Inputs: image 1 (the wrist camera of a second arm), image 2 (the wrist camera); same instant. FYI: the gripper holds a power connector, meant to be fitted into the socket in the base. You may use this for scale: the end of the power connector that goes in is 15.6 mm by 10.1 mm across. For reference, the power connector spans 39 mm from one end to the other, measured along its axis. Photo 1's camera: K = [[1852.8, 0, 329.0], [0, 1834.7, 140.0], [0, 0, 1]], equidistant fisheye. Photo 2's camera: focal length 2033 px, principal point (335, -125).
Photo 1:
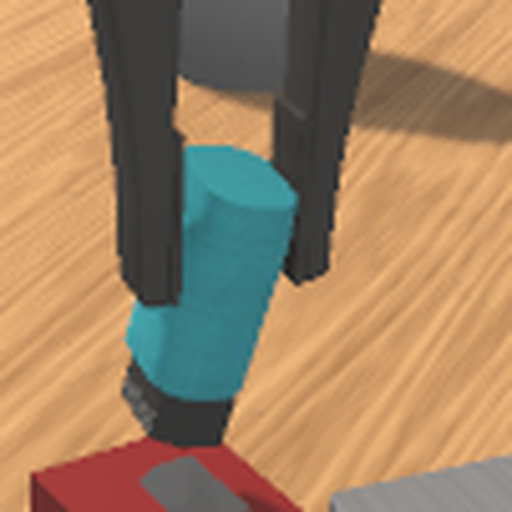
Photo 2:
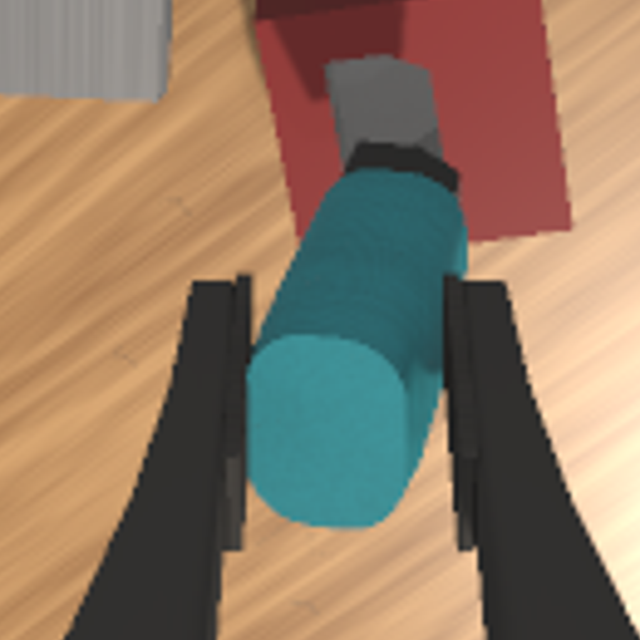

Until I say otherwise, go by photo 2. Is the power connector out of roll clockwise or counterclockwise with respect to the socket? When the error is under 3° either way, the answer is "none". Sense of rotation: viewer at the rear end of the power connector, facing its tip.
clockwise

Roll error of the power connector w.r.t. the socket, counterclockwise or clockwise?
clockwise

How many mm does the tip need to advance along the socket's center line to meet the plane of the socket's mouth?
10.7 mm

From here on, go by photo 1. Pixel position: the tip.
(166, 416)

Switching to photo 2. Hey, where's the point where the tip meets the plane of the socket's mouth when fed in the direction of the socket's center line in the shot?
(405, 162)

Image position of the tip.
(408, 218)

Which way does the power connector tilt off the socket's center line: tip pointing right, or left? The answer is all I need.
right

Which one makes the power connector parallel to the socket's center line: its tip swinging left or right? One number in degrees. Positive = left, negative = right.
+11

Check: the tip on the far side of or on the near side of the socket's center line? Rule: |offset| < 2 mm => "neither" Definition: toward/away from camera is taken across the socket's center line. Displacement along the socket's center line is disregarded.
far side

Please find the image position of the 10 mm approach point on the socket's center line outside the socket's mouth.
(389, 176)

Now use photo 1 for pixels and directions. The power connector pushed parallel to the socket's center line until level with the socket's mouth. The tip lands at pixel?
(165, 478)

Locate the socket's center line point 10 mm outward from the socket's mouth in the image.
(191, 433)

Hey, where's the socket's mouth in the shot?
(189, 491)

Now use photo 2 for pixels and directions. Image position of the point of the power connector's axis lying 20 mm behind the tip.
(369, 319)

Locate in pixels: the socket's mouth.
(386, 125)

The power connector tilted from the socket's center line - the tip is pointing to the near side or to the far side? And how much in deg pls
6° to the far side

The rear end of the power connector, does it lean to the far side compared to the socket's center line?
no

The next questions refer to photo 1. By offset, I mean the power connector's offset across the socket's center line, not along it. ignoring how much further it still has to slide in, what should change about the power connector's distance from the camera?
make it closer

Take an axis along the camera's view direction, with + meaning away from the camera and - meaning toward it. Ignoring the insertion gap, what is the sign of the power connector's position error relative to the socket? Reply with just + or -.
+

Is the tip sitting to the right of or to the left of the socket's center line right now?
left

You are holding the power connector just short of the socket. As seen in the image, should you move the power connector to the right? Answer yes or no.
Yes
